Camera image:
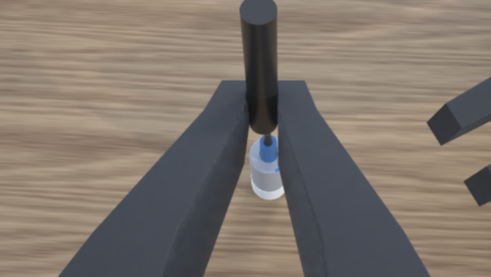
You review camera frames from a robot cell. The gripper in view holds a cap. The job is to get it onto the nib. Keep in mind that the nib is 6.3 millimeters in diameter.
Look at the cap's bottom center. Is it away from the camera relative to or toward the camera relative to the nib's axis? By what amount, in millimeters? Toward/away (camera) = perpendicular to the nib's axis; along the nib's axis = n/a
1.2 mm toward

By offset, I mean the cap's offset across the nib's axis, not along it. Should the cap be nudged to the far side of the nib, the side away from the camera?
Yes

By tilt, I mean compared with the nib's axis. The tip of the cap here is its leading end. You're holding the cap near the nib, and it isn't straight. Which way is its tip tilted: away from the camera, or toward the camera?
toward

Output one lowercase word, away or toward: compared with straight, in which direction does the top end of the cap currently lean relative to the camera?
away

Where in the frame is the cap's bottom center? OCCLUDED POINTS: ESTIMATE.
(263, 122)

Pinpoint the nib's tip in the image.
(267, 133)

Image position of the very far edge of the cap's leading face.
(263, 110)

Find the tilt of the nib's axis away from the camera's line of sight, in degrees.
24

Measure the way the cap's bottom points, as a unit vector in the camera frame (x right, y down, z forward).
[0.00, 0.56, 0.83]

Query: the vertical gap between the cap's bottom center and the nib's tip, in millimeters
10.7

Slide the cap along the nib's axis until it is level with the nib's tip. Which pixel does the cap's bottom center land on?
(264, 136)

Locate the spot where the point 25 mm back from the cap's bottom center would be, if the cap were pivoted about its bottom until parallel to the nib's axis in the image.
(261, 82)
